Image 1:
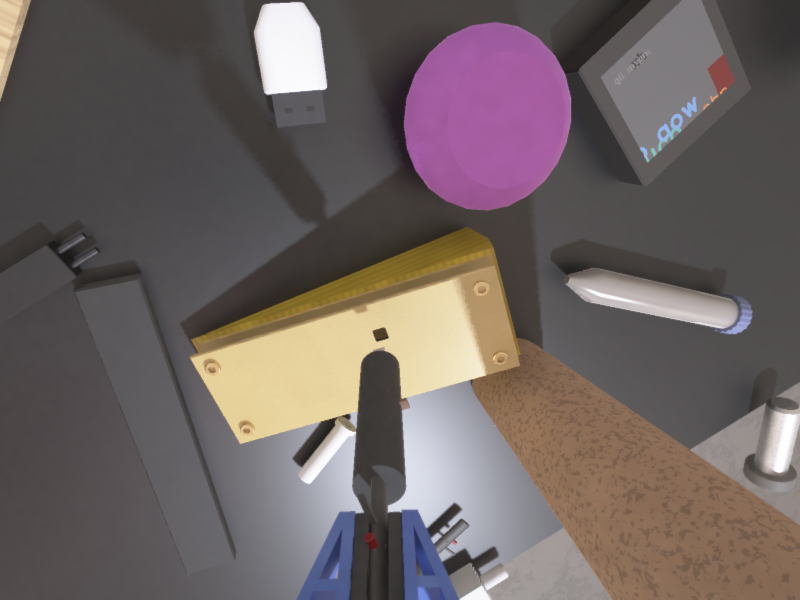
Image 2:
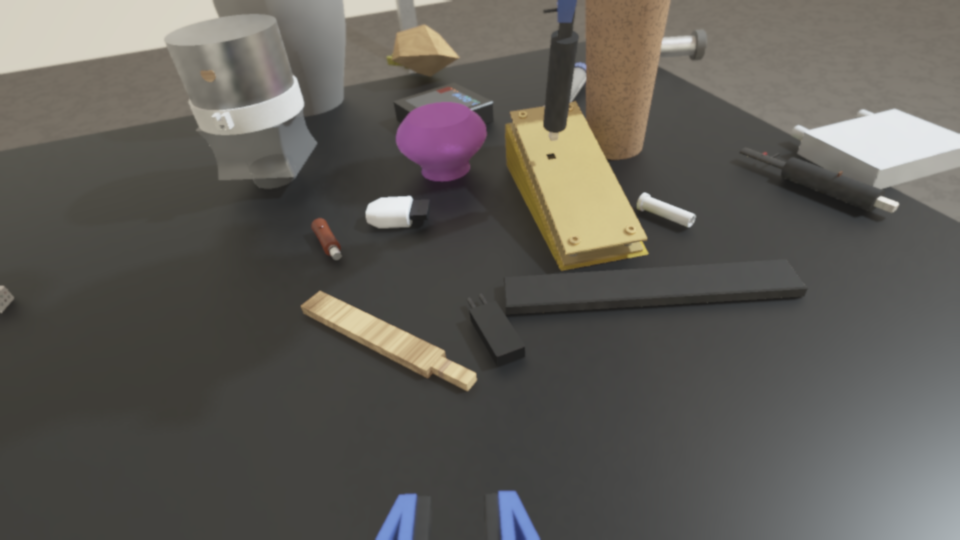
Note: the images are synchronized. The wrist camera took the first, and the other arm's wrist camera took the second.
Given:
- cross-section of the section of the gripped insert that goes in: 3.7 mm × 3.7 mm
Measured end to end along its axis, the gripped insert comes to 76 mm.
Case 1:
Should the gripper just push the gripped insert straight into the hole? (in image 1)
Yes. It's lined up and straight, so guide it straight in.
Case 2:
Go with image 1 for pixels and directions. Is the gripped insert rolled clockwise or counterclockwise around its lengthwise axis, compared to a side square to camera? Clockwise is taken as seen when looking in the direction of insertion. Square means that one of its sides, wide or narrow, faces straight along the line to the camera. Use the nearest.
Counterclockwise
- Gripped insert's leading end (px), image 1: [380, 352]
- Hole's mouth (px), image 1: [380, 334]
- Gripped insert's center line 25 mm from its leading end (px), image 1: [379, 406]
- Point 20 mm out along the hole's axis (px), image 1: [380, 370]
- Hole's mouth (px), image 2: [551, 156]
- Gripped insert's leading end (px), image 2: [553, 138]
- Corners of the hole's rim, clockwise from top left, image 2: [545, 154], [554, 152], [556, 158], [548, 160]
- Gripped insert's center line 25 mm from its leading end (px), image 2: [558, 92]
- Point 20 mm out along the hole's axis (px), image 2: [554, 122]
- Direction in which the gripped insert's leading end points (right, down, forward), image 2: [0.02, 0.59, 0.81]
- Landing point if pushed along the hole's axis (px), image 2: [551, 156]
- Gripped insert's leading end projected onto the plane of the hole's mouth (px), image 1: [380, 334]
